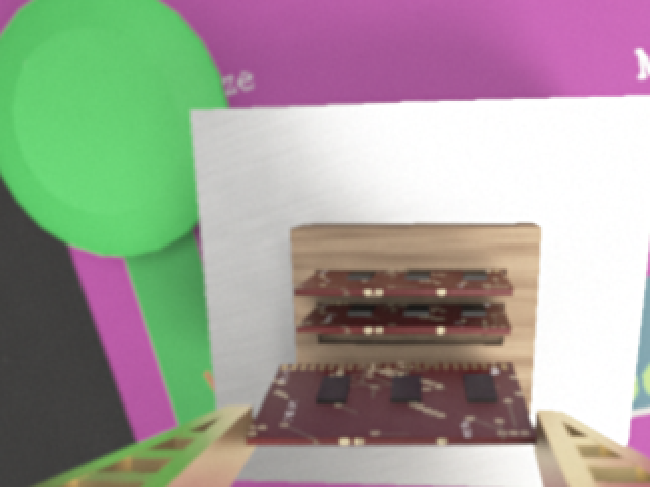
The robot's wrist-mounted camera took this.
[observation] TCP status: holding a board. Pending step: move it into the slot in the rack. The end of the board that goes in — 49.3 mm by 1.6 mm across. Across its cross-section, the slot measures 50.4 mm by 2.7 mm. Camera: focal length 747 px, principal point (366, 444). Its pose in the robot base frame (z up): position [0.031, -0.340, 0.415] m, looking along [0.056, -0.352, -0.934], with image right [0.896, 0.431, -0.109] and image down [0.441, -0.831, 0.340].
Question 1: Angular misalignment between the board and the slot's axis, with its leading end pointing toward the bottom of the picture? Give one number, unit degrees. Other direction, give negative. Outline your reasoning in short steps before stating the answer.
Leading end at (395, 366)
30 mm back along its center line: (390, 424)
If it were straight, that would be at (382, 408)
The difference has a component of 16.3 px toward the bottom of the picture
At about 5.41 px/mm, that's 16.3 / 5.41 = 3.0 mm
Its tail end leans asin(3.0 / 30) = 6° that way, so its leading end points toward the top of the picture
Answer: -6
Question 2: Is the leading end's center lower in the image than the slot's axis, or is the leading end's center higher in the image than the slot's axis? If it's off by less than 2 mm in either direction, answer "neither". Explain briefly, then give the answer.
Leading end at (395, 366), slot at (409, 340)
Gap along the axis ≈ 45.1 mm
Pushed straight in, it lands at (407, 326)
Its miss has a component of 13.7 px toward the top of the picture
Scale that way ≈ 3.67 px/mm
Offset = 13.7 / 3.67 = 3.7 mm
Answer: higher
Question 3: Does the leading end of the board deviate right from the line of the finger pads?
no
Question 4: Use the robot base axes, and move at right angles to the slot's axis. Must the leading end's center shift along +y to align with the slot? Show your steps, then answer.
Move right ≈ 0.6 mm, along [0.90, 0.43, 0.00]
Move toward the bottom of the picture ≈ 3.7 mm, along [0.43, -0.90, 0.00]
y: 0.6 × 0.43 + 3.7 × -0.9 = -3.1 mm
Answer: no
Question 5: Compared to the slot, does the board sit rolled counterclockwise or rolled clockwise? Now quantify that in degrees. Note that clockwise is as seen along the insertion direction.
0°
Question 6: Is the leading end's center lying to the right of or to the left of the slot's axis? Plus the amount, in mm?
0.6 mm left
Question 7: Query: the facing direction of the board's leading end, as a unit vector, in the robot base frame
[-0.09, 0.07, -0.99]
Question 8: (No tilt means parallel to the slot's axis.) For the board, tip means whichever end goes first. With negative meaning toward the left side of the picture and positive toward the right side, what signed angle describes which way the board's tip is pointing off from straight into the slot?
-3°
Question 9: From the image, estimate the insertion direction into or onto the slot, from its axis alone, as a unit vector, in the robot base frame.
[0.00, 0.00, -1.00]
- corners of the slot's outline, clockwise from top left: (317, 334), (503, 335), (503, 345), (317, 344)
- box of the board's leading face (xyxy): [282, 362, 509, 371]
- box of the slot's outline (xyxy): [317, 334, 503, 345]
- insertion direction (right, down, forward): [0.11, -0.34, 0.93]
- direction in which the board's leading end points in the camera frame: [0.06, -0.43, 0.90]
